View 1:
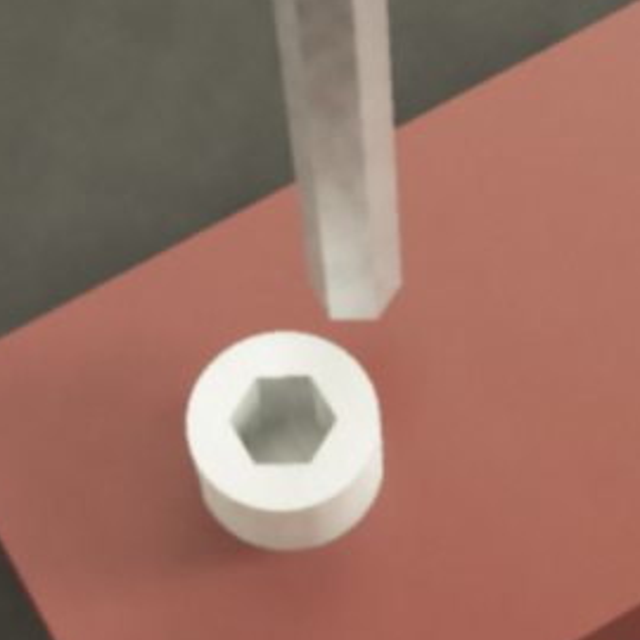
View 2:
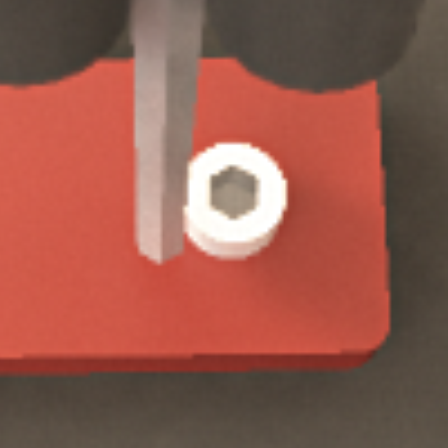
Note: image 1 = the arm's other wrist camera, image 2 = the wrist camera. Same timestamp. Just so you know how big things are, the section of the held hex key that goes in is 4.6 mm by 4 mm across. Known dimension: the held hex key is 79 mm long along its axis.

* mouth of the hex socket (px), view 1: (282, 419)
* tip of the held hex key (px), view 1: (355, 284)
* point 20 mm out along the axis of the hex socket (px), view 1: (252, 236)
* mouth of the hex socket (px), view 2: (233, 192)
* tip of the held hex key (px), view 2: (160, 239)
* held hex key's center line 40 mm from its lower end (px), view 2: (166, 72)
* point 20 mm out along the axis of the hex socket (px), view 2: (247, 115)
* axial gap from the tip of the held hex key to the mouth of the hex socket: 0.2 mm
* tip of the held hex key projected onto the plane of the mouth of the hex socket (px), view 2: (160, 240)
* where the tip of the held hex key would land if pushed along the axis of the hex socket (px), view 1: (355, 286)
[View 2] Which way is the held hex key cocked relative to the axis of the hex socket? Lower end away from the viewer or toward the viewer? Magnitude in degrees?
0°
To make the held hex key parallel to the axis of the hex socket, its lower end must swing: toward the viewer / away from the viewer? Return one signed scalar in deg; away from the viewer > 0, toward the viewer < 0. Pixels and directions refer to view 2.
0
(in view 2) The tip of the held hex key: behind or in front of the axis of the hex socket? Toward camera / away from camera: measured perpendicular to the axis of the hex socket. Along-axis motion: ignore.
in front
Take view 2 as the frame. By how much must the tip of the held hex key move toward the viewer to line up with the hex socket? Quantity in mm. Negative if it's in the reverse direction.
-5.2
